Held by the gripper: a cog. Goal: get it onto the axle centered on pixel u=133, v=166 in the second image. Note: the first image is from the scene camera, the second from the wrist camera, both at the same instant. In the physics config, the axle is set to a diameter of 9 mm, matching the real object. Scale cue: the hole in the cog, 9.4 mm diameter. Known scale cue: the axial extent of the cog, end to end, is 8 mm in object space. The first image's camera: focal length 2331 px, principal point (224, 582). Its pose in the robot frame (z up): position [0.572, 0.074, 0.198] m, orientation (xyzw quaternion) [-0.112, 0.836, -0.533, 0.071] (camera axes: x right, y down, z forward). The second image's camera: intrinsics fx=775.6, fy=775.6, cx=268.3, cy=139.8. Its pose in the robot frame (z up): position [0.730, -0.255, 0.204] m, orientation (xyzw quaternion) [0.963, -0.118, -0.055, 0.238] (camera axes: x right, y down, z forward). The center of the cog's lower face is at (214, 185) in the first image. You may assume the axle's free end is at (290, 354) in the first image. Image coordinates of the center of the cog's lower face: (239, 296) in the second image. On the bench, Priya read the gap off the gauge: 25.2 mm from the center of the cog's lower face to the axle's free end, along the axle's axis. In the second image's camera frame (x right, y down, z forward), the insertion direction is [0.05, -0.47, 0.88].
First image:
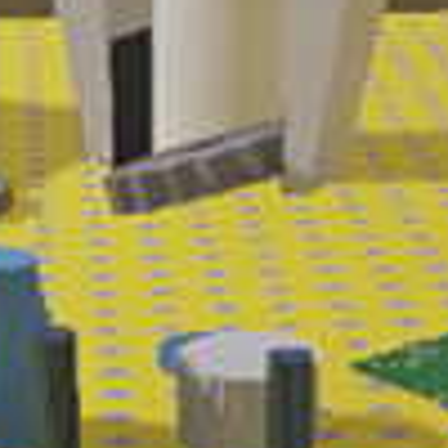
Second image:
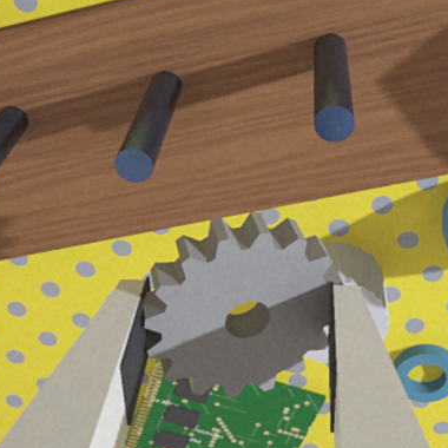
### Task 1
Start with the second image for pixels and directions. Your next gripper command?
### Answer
Tilt the cog's tail end 17° left and 5° farther from the camera, pivoting on its leading end. Move the cog 29.4 mm left and 9.2 mm closer to the camera. Then slide it straight on.
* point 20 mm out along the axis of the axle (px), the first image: (292, 251)
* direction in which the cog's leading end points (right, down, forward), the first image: [0.27, 0.93, 0.27]
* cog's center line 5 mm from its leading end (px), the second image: (244, 311)
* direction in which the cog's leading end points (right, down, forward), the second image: [-0.26, -0.45, 0.85]
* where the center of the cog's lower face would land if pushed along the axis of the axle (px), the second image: (247, 228)
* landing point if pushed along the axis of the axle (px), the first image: (214, 308)
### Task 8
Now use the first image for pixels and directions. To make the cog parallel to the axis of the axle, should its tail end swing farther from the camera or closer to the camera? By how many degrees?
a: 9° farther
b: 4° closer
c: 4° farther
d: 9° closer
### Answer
d
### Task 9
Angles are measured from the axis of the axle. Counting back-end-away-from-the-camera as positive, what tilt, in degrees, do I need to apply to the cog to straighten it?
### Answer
-9 degrees
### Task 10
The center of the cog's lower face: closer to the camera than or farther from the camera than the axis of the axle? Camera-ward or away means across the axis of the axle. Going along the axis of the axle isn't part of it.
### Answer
farther
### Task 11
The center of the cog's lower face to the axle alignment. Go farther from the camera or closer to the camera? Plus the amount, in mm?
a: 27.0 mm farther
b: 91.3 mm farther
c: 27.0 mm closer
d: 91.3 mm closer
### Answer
c
